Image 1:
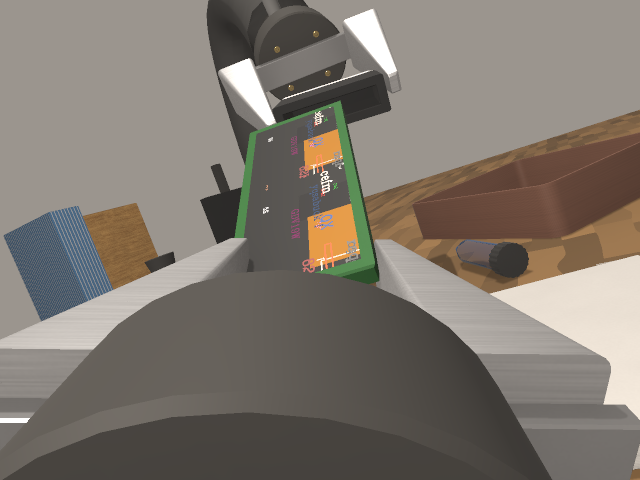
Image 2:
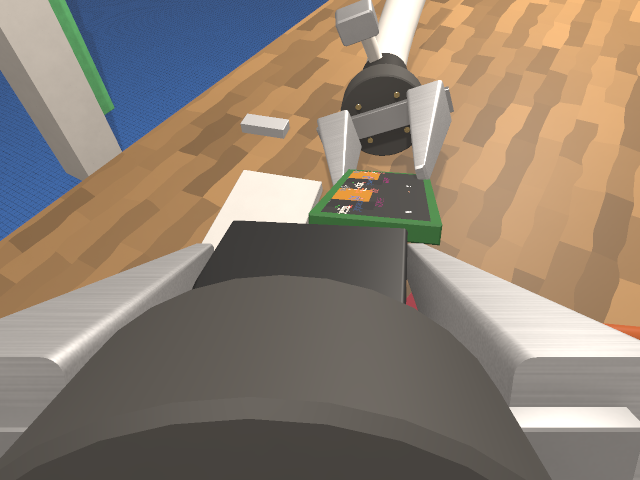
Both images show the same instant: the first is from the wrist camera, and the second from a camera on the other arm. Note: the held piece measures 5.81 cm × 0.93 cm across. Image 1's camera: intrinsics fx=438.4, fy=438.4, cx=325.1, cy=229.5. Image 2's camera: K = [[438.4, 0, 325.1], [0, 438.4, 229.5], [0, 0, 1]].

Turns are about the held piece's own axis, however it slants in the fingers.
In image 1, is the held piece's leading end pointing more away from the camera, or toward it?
away
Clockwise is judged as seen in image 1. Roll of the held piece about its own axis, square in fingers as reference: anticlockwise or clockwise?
anticlockwise
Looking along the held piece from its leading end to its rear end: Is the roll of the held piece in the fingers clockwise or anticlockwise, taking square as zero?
clockwise
